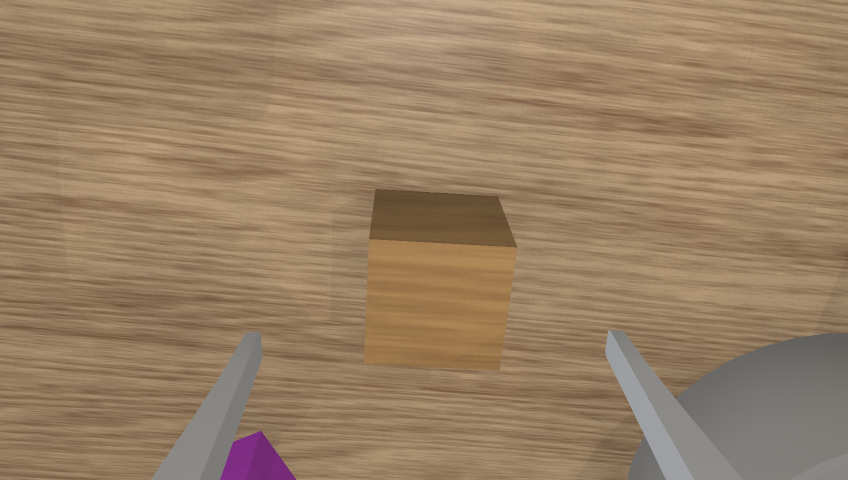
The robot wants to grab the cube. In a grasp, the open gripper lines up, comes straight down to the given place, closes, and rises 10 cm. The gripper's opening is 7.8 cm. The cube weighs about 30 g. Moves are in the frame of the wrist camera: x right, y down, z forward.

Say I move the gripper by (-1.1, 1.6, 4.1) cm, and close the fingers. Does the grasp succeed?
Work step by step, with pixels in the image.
Open fingertips: (261, 375) and (530, 373)
Their height above the table: 2.6 cm
Way in: clear.
Between the pads: nothing. They close 0.5 cm to the side of it.
Answer: No

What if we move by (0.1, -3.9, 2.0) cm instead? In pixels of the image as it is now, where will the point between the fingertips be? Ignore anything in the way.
(437, 177)

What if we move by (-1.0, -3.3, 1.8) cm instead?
(394, 200)
